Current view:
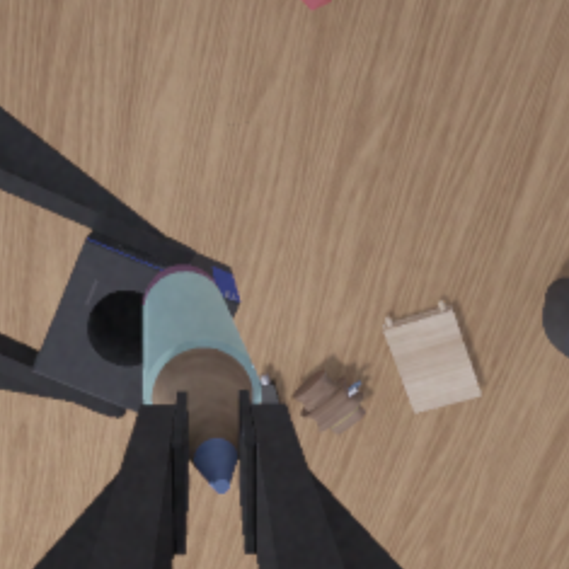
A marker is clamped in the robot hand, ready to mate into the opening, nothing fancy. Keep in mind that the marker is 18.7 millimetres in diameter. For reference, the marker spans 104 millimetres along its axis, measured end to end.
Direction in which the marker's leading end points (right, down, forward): [-0.08, -0.18, 0.98]
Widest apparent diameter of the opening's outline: 79 px
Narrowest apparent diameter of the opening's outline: 76 px
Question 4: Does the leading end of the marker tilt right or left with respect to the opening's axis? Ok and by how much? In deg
Left, 3°
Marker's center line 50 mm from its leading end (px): [194, 359]
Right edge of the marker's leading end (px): [216, 301]
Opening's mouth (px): [126, 328]
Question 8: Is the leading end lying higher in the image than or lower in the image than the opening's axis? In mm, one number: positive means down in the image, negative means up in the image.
-9
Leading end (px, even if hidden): [182, 302]
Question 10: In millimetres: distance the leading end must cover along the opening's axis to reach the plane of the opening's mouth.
Can't tell exactly from nearly end-on: roughly 0 to 17 mm. A side view would settle it.
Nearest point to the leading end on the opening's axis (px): [123, 338]
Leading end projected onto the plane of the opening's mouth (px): [183, 293]
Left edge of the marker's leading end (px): [148, 302]
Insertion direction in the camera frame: [-0.03, -0.19, 0.98]
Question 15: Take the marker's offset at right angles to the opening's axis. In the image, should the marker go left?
Yes
